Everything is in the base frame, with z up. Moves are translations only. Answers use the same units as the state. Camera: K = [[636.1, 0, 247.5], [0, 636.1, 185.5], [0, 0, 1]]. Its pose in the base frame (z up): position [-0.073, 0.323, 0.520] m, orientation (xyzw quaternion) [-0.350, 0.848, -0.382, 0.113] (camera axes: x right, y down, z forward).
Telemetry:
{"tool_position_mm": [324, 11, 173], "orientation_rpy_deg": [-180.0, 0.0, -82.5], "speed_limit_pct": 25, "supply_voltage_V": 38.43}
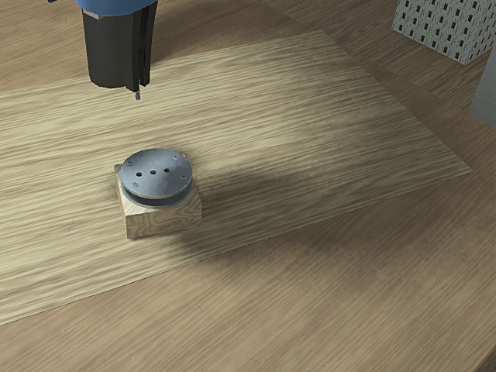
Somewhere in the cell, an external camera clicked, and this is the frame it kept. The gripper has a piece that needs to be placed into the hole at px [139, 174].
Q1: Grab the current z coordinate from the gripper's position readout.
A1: 173 mm
